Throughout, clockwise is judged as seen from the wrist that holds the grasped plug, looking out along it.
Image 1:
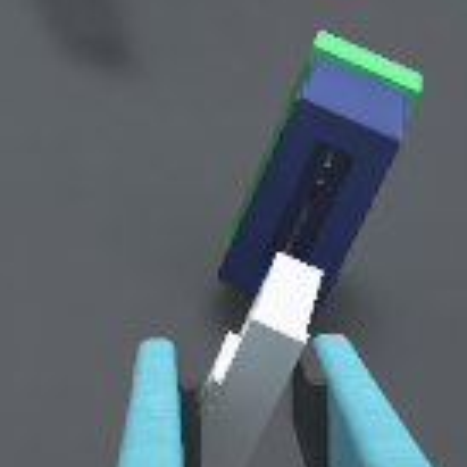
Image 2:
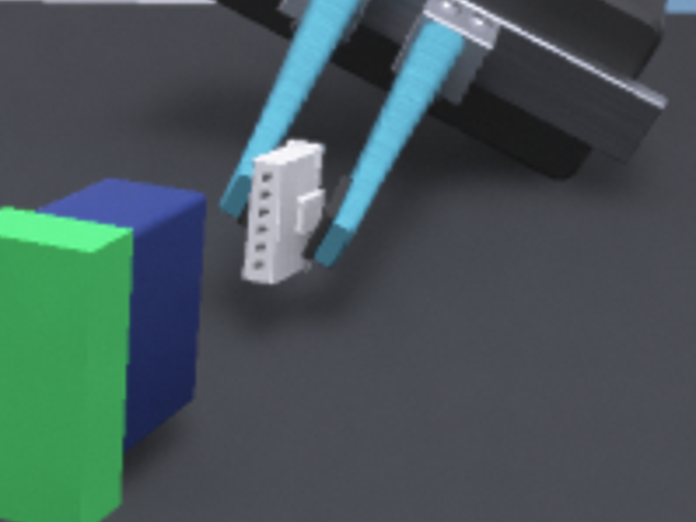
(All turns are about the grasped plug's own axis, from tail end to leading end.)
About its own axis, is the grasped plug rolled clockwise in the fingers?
yes
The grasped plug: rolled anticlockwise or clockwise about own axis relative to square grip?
clockwise
